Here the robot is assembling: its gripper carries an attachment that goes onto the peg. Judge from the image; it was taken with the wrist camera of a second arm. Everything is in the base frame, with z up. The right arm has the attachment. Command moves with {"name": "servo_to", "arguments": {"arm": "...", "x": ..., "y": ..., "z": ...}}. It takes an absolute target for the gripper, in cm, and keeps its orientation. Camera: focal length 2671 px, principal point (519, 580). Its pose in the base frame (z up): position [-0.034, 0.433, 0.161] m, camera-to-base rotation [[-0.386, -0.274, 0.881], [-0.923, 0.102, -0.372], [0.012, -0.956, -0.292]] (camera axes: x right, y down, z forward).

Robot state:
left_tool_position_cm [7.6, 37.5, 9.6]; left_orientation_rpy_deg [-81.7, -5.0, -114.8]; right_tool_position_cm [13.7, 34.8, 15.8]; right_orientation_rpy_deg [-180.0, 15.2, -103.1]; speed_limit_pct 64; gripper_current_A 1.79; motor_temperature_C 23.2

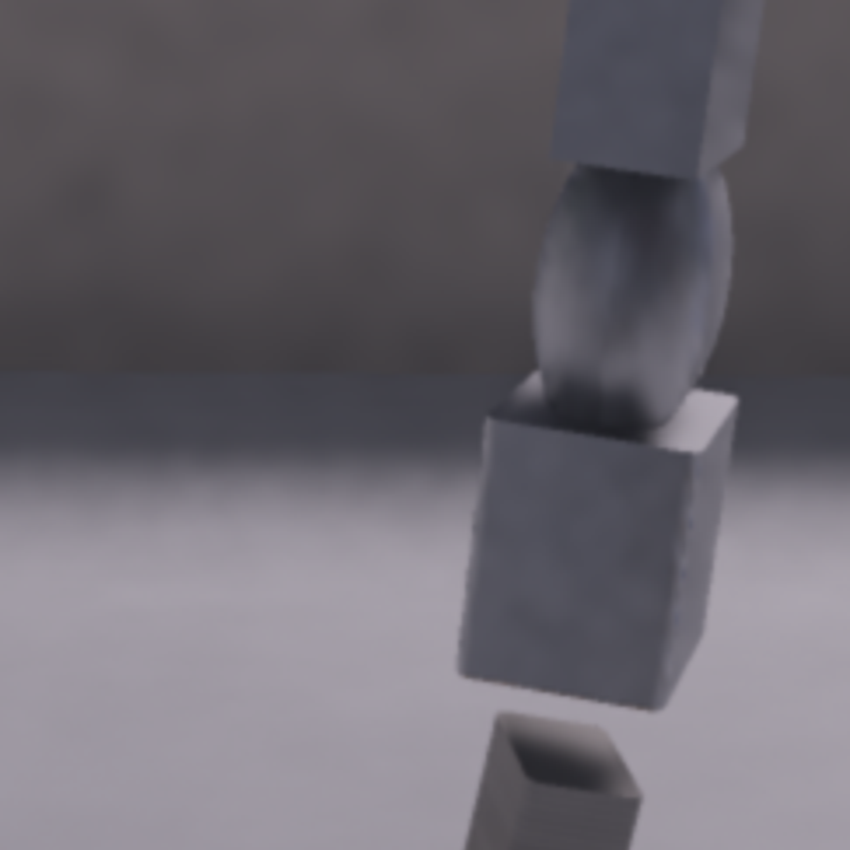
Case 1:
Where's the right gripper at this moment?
[13.7, 34.8, 15.8]

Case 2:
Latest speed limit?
64%
